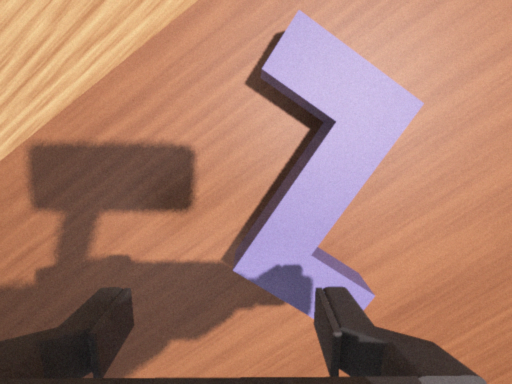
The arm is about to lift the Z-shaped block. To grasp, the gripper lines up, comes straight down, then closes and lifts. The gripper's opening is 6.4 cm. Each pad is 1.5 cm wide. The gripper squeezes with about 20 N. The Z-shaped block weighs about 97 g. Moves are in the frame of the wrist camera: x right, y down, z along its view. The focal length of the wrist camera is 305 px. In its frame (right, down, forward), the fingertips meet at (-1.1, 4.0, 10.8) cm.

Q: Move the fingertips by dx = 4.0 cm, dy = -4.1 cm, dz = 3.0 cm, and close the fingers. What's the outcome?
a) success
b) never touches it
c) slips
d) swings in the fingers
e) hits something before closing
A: a

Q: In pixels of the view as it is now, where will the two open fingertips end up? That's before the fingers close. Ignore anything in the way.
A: (248, 191) and (390, 191)

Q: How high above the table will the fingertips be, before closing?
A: 1.9 cm
